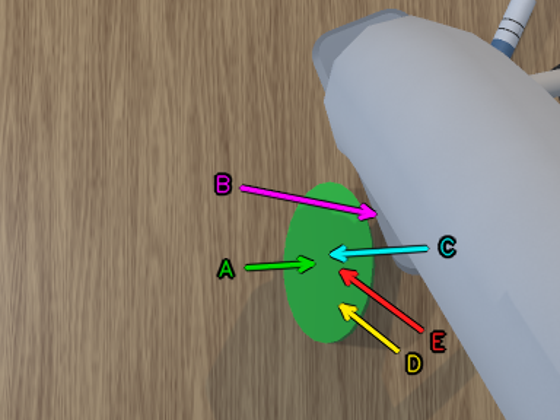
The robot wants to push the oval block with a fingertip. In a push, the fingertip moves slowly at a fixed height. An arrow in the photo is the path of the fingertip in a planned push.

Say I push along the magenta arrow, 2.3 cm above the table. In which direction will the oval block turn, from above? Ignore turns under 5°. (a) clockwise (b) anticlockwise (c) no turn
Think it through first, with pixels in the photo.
The push goes from (242, 188) to (373, 214).
In the photo, it goes mostly right.
The center of mass is at (330, 263).
The push's line passes above the center of mass.
Pushing right, above the center of mass, turns it clockwise.
Answer: a
